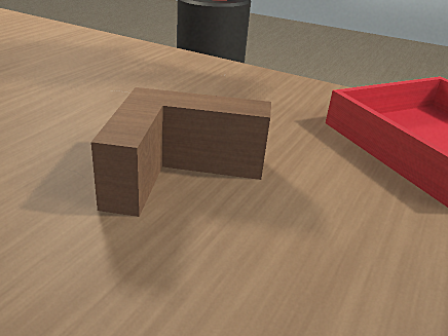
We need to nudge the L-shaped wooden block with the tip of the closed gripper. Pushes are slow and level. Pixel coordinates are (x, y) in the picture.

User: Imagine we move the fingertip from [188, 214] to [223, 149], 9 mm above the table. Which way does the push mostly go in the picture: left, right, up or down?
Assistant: up

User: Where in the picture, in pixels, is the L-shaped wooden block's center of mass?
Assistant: [173, 140]

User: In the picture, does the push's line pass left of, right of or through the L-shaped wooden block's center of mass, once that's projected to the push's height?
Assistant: Right of it

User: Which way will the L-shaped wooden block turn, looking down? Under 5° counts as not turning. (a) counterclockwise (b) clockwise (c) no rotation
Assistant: a
